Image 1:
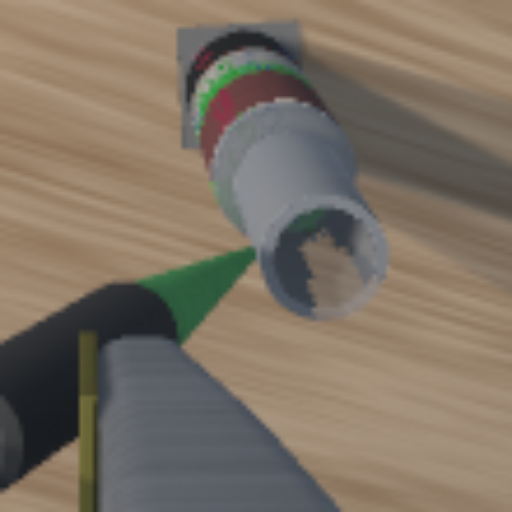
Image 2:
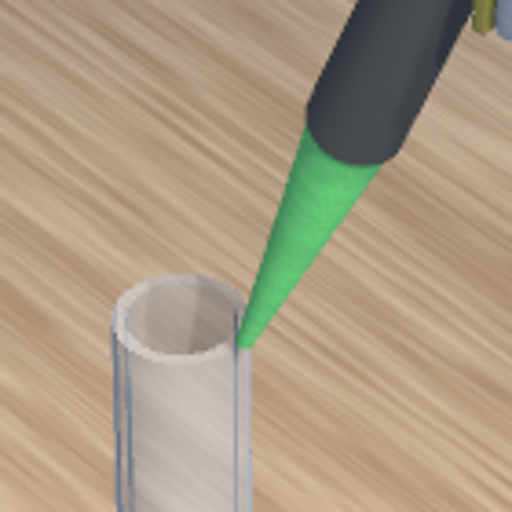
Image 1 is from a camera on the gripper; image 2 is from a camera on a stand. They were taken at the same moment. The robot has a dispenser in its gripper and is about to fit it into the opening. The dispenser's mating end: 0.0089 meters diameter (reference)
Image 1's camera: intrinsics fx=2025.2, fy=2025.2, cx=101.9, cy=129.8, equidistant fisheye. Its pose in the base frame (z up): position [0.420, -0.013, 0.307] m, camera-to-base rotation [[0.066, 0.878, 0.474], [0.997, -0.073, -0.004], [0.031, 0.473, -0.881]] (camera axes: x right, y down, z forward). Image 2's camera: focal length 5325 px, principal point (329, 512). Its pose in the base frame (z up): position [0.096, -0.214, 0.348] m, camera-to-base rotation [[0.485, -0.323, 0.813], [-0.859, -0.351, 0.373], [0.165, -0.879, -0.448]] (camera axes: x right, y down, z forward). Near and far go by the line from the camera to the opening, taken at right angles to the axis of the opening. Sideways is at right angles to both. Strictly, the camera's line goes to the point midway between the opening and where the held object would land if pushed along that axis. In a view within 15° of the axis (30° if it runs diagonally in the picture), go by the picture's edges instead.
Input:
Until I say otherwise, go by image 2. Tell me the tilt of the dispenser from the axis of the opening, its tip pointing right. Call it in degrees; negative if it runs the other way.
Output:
-16

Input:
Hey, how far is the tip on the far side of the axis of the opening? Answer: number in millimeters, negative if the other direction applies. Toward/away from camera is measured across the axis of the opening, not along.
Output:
-6

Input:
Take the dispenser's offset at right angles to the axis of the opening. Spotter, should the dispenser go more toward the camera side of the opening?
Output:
No

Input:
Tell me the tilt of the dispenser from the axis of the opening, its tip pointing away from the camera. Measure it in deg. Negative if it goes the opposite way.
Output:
15

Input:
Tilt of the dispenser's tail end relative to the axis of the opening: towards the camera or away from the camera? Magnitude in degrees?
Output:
Towards, 15 deg
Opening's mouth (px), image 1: (324, 258)
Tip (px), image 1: (249, 254)
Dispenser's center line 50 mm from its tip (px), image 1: (80, 364)
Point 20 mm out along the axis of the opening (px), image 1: (347, 306)
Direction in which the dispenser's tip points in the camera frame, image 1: [0.36, -0.13, 0.92]
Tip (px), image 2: (244, 342)
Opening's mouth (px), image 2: (181, 318)
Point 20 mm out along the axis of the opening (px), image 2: (179, 166)
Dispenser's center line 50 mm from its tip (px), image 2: (390, 52)
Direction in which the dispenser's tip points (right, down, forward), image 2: [-0.29, 0.52, 0.80]
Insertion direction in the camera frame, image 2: [-0.01, 0.74, 0.68]
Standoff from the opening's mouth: 2 mm
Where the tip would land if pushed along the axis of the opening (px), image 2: (244, 354)
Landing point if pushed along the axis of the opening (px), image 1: (248, 251)

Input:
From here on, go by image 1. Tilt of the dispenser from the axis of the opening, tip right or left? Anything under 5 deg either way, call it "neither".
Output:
Right

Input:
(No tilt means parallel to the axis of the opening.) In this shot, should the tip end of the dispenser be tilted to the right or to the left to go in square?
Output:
It should be tilted to the left.
